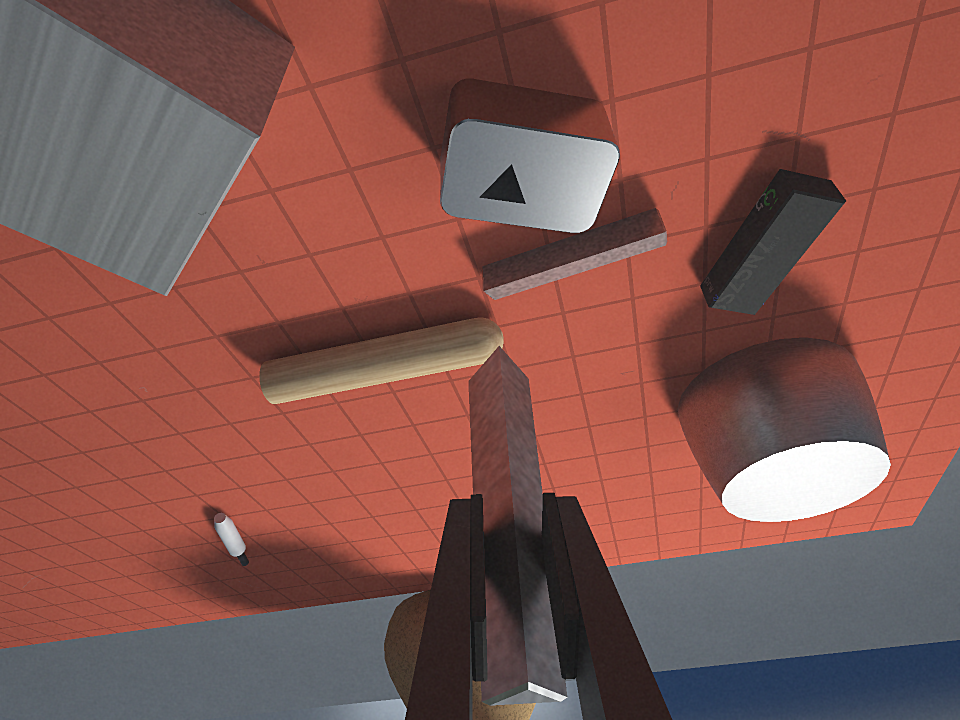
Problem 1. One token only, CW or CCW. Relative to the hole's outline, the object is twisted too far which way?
CCW
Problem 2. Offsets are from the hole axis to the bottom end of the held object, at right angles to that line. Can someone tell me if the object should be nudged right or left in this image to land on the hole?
It should be nudged right.
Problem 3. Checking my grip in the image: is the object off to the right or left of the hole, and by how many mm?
Left, 4.6 mm
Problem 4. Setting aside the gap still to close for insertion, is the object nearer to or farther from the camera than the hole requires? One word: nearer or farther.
farther
